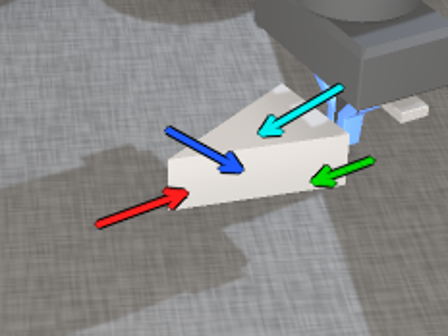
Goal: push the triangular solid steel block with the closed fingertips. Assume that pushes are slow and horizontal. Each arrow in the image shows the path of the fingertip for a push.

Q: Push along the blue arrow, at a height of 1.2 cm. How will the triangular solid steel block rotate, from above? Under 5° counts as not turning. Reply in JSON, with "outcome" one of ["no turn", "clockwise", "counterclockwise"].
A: {"outcome": "counterclockwise"}

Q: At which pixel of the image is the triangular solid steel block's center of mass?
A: (266, 150)

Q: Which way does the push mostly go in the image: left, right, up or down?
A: right
